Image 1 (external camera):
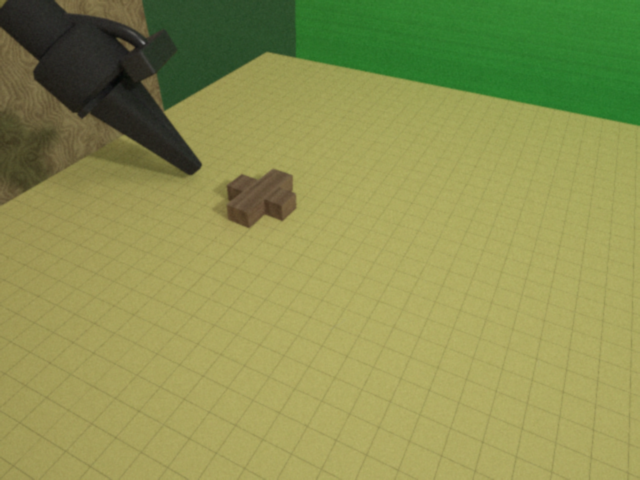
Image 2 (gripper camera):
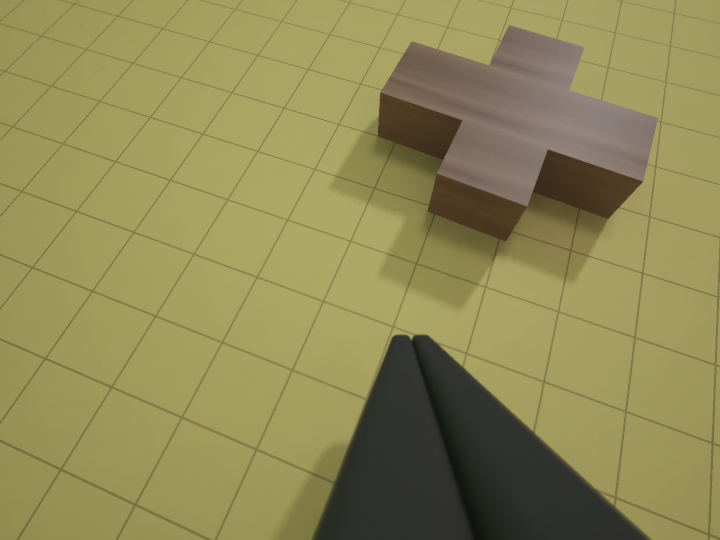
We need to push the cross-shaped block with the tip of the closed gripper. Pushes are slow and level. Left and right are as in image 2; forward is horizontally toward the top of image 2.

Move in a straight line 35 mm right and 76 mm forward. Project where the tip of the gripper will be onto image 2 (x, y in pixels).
[509, 122]

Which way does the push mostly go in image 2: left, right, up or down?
up

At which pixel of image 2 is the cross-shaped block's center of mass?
[507, 127]

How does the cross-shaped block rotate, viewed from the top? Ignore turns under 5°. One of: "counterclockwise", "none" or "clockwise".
none
